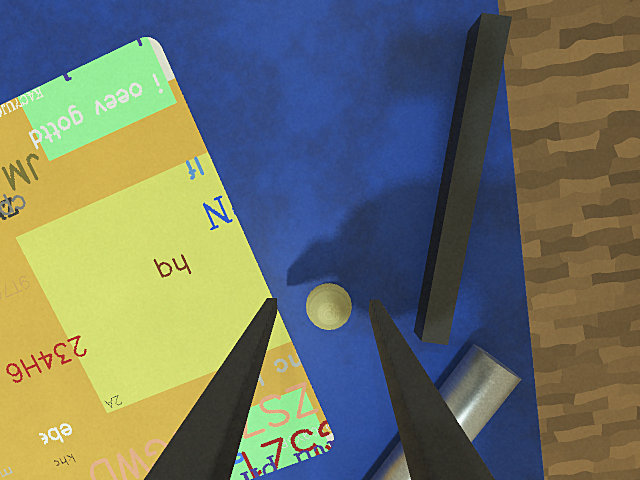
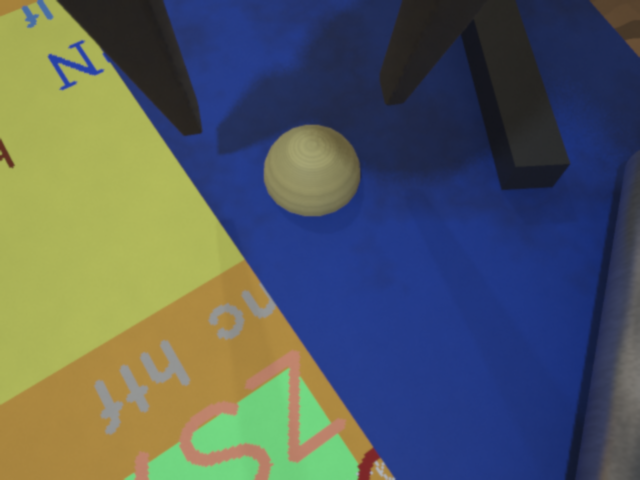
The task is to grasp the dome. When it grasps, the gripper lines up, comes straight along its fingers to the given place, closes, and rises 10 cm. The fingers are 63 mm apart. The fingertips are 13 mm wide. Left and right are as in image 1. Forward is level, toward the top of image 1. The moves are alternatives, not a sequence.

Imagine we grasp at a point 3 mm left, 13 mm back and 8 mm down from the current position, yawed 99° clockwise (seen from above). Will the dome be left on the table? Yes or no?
Yes

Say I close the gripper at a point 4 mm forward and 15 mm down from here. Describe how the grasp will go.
It slips out as the fingers close.
